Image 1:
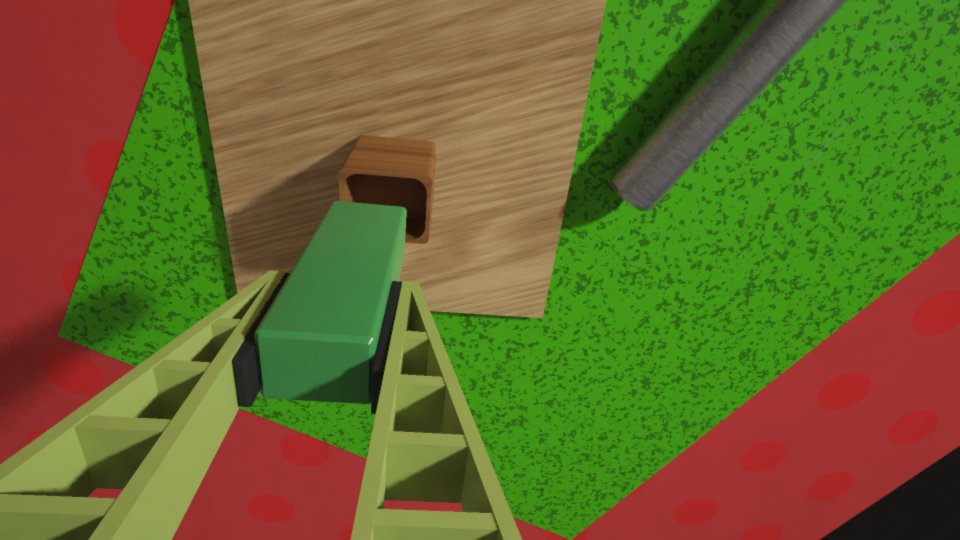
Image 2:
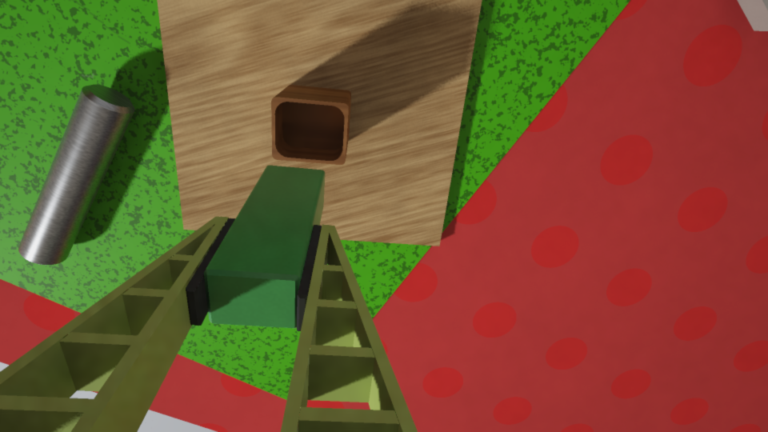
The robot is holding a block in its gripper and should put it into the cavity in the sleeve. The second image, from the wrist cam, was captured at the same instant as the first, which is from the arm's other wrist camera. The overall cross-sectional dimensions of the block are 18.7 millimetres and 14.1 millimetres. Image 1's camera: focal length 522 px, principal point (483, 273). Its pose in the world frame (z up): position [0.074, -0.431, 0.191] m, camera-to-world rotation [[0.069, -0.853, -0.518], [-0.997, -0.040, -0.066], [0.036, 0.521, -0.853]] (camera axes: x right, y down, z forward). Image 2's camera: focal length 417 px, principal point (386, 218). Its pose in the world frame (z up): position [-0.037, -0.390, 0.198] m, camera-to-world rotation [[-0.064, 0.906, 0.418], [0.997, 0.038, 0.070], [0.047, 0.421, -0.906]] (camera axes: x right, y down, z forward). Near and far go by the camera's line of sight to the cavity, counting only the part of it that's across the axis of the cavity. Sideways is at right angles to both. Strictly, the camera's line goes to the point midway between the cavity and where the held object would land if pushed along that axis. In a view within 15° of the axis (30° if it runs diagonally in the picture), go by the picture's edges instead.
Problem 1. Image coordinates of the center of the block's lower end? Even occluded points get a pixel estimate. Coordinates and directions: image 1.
(369, 228)

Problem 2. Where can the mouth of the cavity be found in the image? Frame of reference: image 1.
(385, 207)

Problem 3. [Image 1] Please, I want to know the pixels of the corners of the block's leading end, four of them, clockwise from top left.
(335, 202), (403, 208), (401, 252), (336, 246)

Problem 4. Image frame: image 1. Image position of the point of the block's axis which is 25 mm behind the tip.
(352, 273)

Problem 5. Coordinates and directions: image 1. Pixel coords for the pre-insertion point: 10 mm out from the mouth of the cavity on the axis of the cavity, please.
(381, 221)

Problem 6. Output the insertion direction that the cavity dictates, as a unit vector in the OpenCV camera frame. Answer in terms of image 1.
[-0.04, -0.52, 0.85]

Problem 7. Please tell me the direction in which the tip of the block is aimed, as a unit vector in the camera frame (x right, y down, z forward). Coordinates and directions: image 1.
[-0.04, -0.47, 0.88]

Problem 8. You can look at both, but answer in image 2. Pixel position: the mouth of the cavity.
(309, 132)

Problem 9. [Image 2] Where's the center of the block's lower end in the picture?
(295, 186)

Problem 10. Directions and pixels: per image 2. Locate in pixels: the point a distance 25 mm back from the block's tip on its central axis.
(282, 223)

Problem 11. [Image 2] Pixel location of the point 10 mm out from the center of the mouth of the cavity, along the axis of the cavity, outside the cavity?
(306, 138)

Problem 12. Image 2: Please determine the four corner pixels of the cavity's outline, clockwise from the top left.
(274, 100), (345, 106), (342, 161), (275, 156)

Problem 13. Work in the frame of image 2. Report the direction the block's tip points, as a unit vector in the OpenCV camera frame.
[-0.04, -0.47, 0.88]

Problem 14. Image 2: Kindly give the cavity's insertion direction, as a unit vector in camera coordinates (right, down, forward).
[-0.05, -0.42, 0.91]

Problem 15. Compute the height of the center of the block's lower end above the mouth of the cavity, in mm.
34.5

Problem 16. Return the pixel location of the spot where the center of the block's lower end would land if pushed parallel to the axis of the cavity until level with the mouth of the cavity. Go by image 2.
(308, 156)

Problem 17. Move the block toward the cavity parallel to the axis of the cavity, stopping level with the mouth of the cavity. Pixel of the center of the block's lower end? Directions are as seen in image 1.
(386, 179)

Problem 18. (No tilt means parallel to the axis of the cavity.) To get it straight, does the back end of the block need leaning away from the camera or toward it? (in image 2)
Toward the camera

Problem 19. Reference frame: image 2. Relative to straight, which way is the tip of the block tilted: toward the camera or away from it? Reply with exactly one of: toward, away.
toward

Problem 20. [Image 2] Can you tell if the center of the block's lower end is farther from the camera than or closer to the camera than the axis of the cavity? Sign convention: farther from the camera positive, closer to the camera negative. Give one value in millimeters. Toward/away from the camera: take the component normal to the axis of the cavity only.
9.1
